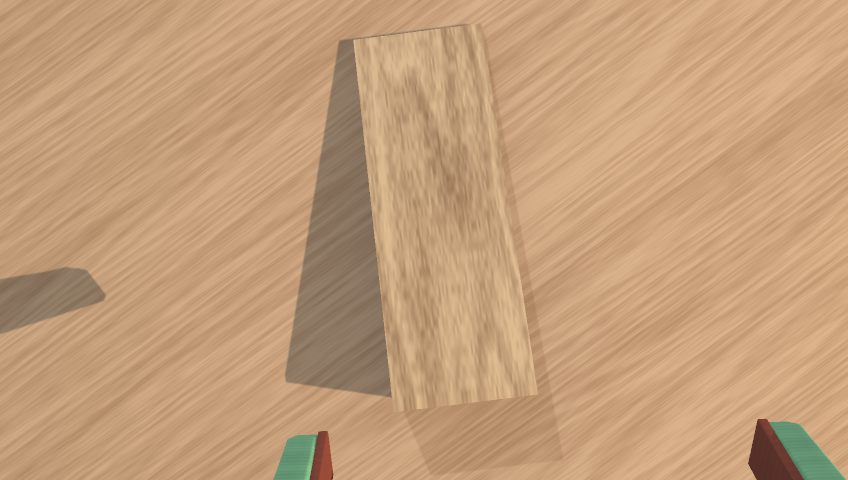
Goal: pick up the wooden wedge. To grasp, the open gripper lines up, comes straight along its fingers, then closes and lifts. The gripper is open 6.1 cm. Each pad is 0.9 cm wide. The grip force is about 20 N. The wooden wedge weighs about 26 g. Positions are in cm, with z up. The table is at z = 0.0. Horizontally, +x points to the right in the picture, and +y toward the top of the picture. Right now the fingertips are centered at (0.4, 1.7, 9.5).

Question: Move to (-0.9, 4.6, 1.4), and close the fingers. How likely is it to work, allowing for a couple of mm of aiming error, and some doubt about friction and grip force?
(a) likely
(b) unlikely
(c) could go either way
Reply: c

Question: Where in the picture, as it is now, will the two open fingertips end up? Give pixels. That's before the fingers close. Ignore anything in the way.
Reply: (328, 264) and (567, 256)

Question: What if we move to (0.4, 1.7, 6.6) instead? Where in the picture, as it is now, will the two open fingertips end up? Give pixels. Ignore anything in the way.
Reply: (353, 415) and (685, 406)
